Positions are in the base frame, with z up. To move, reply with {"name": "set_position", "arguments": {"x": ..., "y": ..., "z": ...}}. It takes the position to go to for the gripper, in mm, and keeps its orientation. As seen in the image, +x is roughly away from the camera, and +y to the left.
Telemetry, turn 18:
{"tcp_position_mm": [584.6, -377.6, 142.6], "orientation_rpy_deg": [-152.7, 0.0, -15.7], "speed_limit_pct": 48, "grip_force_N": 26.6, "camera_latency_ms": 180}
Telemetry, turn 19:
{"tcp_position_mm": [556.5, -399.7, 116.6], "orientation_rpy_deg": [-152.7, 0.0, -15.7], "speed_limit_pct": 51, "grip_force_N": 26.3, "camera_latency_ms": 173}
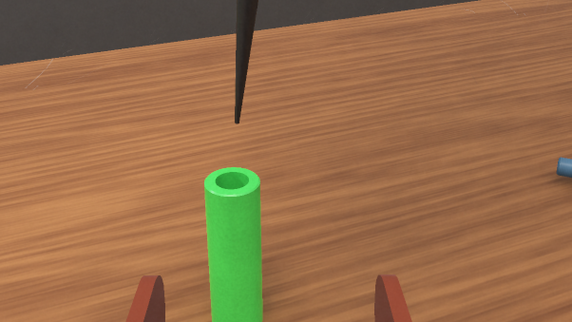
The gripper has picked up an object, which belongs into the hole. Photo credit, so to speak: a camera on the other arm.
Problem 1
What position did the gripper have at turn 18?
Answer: [584.6, -377.6, 142.6]

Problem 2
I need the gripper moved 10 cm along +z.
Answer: {"name": "set_position", "arguments": {"x": 556.5, "y": -399.7, "z": 216.6}}

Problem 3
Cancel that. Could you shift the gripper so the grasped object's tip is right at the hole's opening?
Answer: {"name": "set_position", "arguments": {"x": 568.5, "y": -397.1, "z": 93.9}}
